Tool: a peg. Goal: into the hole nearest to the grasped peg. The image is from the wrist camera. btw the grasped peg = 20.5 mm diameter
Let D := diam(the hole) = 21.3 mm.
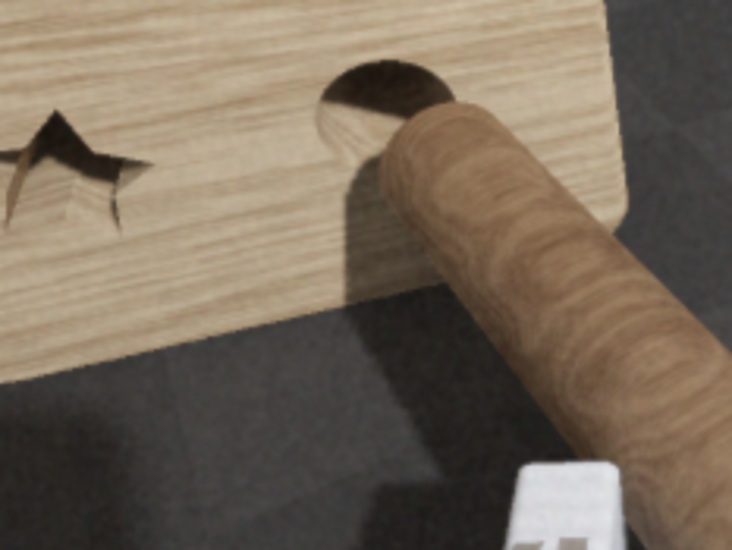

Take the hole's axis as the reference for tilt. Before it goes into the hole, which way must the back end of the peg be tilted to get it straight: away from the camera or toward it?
The back end must be tilted 3° away from the camera.

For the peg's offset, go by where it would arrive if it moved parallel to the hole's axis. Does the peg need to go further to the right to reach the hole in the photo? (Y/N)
N

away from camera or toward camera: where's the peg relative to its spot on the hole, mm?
away from camera, 2.2 mm

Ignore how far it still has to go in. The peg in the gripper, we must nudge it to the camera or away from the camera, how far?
To the camera, 2.2 mm.

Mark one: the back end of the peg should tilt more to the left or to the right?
left

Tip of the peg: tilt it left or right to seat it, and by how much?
Right by 18°
